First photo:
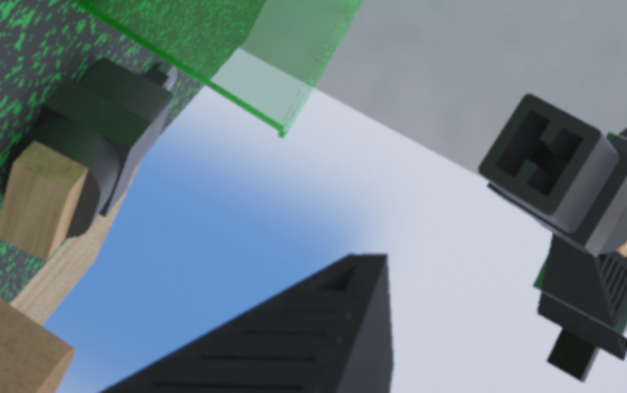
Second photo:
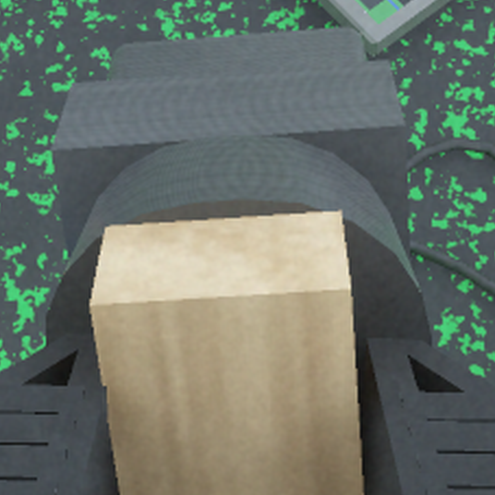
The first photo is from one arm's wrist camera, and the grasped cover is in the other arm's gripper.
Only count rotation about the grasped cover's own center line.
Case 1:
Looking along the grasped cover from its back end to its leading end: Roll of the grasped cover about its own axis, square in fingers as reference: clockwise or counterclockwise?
counterclockwise

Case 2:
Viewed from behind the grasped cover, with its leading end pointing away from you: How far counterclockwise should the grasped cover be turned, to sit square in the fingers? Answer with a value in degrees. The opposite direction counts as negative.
-5
